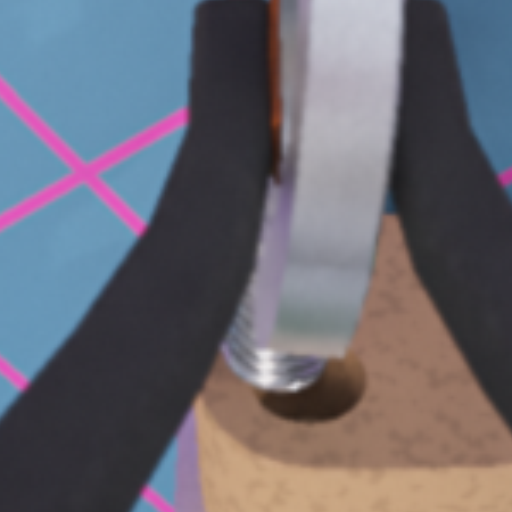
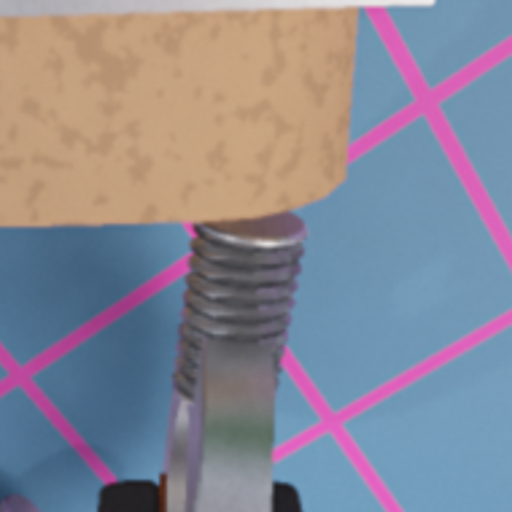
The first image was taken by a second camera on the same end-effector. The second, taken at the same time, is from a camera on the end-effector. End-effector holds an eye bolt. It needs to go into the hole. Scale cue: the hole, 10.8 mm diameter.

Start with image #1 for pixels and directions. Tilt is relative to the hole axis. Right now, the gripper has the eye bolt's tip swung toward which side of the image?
Left
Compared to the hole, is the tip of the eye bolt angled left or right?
Left.
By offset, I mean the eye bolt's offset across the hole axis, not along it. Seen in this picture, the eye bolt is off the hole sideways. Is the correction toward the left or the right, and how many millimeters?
Toward the right, 3.1 mm
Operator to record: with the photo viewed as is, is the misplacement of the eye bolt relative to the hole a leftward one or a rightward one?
Leftward
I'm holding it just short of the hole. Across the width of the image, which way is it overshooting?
To the left.
